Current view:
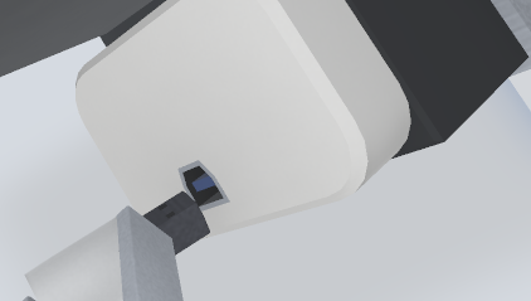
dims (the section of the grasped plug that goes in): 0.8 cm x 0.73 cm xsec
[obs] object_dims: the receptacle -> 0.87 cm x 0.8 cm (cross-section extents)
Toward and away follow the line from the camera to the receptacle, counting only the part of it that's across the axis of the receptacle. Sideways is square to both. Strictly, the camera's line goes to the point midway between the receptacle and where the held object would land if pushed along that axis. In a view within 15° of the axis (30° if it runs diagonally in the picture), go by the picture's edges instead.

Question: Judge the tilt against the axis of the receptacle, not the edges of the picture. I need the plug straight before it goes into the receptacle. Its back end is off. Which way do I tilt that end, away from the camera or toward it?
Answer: Toward the camera.
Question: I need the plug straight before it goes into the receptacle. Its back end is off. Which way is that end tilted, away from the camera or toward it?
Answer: Away from the camera.
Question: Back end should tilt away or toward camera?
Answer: toward
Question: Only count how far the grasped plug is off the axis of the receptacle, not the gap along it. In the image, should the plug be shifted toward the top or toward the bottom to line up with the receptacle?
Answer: Toward the top
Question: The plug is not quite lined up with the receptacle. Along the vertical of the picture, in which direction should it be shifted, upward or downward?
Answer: Upward
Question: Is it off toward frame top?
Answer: No
